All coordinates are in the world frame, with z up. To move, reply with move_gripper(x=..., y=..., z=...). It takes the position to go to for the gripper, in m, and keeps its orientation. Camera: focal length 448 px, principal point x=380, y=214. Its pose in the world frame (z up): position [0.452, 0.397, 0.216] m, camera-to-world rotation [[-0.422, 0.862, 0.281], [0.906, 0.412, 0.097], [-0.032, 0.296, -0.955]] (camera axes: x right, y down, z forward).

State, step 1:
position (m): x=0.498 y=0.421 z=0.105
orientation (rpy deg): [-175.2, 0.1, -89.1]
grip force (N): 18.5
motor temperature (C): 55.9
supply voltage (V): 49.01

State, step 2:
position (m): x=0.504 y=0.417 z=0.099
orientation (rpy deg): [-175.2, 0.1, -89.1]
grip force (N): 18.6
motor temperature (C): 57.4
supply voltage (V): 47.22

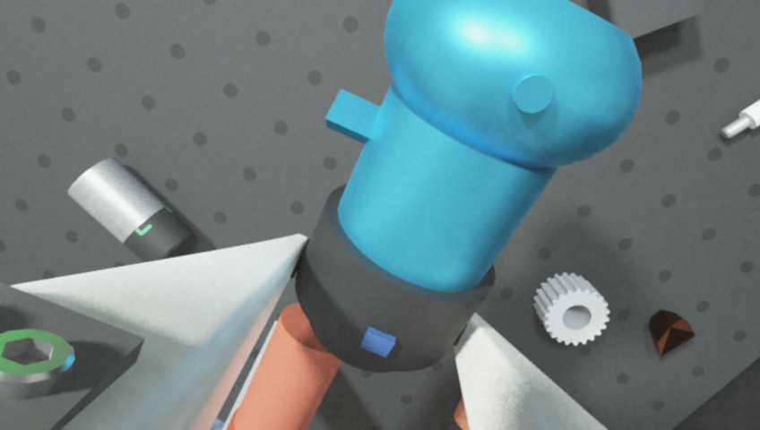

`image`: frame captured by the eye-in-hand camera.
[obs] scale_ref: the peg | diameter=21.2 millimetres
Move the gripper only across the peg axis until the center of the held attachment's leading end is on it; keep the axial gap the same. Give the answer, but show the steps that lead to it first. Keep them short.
Now at x=0.504 y=0.417 z=0.099
Move by x=0.000 y=-0.011 z=-0.001
x: 0.504 + 0.000 = 0.504
y: 0.417 - 0.011 = 0.406
z: 0.099 - 0.001 = 0.098
Answer: move_gripper(x=0.504, y=0.406, z=0.098)

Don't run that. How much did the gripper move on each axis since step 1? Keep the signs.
x=0.006 y=-0.004 z=-0.006

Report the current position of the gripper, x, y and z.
x=0.504 y=0.417 z=0.099

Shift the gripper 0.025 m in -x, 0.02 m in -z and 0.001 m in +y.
move_gripper(x=0.479, y=0.418, z=0.079)

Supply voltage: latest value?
47.22 V
